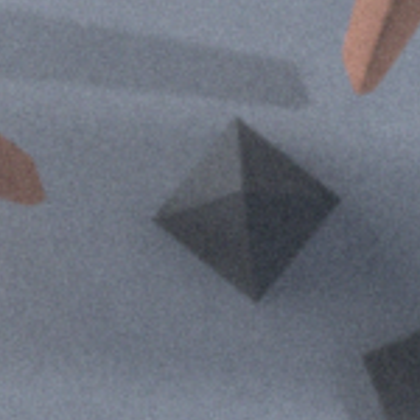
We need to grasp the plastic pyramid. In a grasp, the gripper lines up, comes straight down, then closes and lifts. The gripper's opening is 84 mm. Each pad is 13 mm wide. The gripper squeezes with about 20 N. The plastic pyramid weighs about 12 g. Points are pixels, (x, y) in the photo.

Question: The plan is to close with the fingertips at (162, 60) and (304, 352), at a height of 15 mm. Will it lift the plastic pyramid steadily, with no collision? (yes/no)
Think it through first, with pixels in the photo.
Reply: Way in: clear.
The fingers overlap it by 11 mm from their tips.
They meet a corner or a slope.
That's too steep for friction to hold.
Answer: no
